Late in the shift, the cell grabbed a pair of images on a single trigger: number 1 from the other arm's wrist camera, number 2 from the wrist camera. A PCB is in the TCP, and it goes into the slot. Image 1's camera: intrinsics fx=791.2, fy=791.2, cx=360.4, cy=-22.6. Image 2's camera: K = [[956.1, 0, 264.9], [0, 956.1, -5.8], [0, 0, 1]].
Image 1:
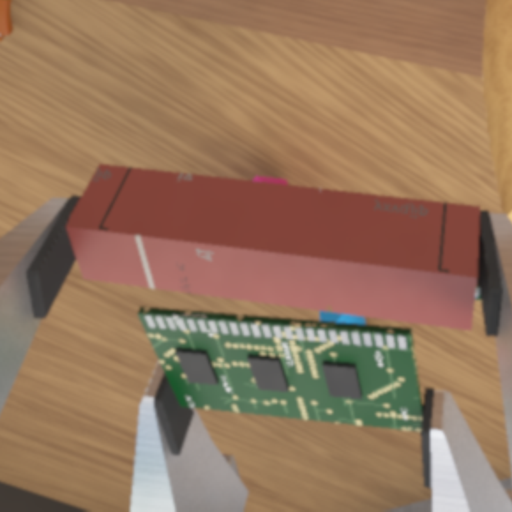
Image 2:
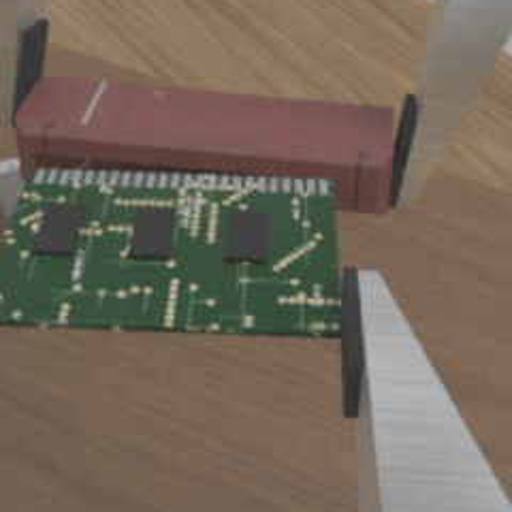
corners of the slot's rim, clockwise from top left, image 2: [33, 153], [322, 180], [321, 193], [34, 165]

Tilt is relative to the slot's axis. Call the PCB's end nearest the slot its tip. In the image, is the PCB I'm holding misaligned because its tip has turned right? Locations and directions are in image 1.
No
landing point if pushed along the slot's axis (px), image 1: [266, 296]
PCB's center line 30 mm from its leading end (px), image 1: [297, 408]

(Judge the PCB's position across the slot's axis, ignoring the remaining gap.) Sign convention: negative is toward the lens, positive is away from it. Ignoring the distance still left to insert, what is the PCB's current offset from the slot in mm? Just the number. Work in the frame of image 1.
-5.3
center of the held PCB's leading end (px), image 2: [181, 177]
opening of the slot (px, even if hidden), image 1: [259, 270]
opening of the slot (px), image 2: [176, 173]
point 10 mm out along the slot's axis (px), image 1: [264, 304]

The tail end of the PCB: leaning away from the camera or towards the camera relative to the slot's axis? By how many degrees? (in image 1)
towards, 2°

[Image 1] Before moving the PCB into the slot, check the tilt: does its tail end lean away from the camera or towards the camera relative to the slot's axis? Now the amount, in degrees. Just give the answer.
towards, 2°
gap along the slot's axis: 7.0 mm
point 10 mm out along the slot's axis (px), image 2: [163, 210]
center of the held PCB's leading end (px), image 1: [270, 320]
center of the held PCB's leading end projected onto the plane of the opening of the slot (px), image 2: [189, 152]

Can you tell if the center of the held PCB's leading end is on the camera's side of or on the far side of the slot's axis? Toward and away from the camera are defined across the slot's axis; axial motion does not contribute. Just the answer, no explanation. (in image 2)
camera's side
